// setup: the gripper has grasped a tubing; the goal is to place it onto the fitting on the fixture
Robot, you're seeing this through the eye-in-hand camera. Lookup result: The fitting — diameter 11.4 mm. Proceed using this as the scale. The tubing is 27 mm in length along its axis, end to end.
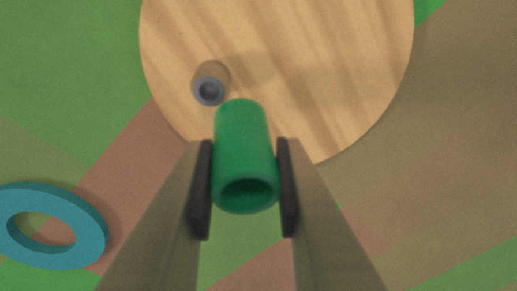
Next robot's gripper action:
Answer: Tilt the tubing's tail end 5° to the left and 11° toward the viewer, pivoting on its leading end. Shift the tubing 9.7 mm to the left and 6.3 mm toward the viewer. Then guide it straight on.
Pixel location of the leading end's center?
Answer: (240,119)
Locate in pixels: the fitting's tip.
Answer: (209,91)
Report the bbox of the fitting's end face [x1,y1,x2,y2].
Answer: [192, 75, 225, 106]
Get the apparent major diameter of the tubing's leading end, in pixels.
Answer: 53 px
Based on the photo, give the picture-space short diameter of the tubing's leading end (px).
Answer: 42 px
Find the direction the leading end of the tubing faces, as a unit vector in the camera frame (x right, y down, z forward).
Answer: [-0.10, -0.69, 0.72]
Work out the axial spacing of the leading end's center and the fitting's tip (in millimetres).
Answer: 1.7 mm
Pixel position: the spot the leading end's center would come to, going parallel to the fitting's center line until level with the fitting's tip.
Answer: (240,117)
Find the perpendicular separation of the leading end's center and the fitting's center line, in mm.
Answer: 11.5 mm
